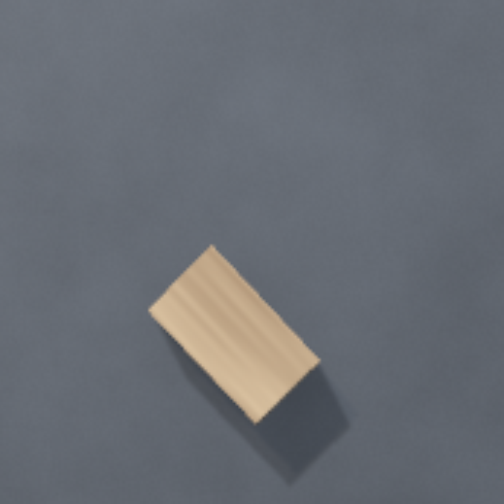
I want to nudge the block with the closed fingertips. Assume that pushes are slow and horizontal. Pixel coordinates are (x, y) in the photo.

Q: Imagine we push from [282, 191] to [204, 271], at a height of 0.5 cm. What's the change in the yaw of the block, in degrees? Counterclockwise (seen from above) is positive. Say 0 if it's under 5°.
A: 28
